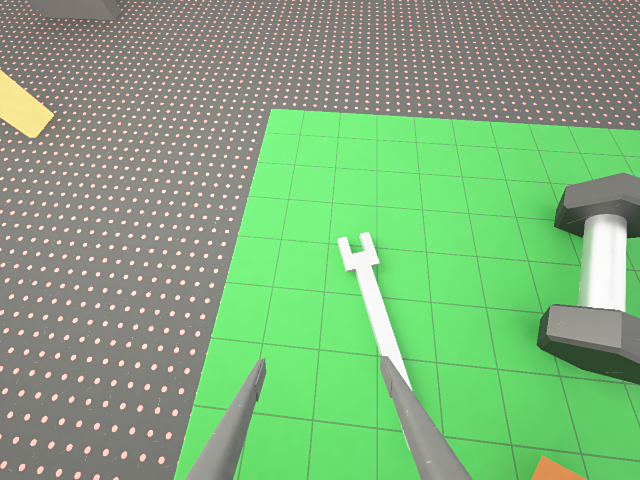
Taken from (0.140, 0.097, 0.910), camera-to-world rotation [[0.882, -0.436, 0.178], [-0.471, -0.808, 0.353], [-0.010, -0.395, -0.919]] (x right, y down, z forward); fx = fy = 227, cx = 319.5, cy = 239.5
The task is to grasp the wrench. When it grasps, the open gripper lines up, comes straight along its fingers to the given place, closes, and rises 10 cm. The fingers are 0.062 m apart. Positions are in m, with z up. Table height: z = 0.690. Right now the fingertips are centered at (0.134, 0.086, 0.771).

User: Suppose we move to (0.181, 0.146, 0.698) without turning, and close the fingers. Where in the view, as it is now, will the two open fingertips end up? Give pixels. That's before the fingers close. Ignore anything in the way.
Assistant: (304, 268) and (368, 266)

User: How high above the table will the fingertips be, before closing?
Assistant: 0.008 m

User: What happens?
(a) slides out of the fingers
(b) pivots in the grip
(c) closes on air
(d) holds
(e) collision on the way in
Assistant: e
